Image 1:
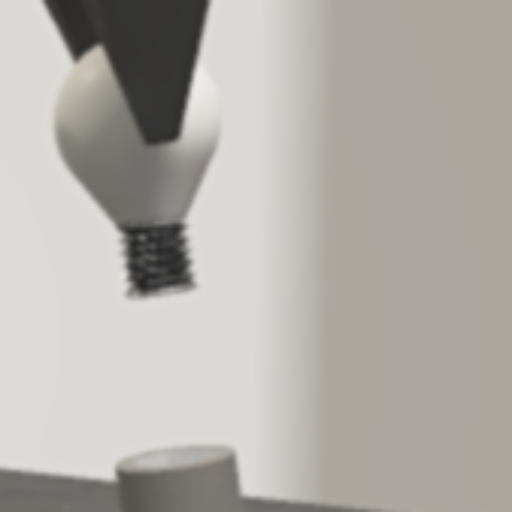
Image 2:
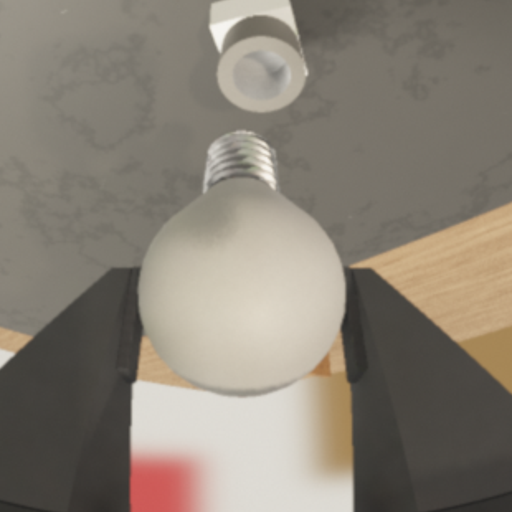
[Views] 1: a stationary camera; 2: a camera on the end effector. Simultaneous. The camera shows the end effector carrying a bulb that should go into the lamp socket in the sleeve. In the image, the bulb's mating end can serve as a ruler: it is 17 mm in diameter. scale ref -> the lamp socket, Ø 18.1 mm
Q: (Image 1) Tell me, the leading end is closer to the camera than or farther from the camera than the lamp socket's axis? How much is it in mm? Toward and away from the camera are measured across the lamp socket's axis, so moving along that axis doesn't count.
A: Closer, 5.2 mm
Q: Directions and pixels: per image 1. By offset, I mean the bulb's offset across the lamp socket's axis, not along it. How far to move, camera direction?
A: 5.2 mm away from the camera.
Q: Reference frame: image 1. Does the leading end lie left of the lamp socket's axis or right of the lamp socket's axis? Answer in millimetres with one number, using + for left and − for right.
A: -2.1
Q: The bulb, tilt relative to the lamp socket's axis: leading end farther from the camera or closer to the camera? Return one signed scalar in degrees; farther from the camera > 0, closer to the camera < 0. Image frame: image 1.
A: -1
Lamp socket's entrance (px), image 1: (174, 457)
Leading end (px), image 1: (161, 292)
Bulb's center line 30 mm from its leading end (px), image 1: (142, 159)
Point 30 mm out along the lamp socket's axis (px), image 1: (156, 328)
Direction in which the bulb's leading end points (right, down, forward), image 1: [0.16, 0.98, 0.09]
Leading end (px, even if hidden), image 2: (241, 156)
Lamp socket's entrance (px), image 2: (261, 76)
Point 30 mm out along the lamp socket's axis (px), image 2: (263, 131)
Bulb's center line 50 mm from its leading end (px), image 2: (242, 350)
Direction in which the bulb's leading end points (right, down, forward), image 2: [0.00, -0.79, 0.61]
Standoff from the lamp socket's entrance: 38.5 mm
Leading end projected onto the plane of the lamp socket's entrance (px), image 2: (243, 79)
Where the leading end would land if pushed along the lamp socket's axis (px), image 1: (184, 460)
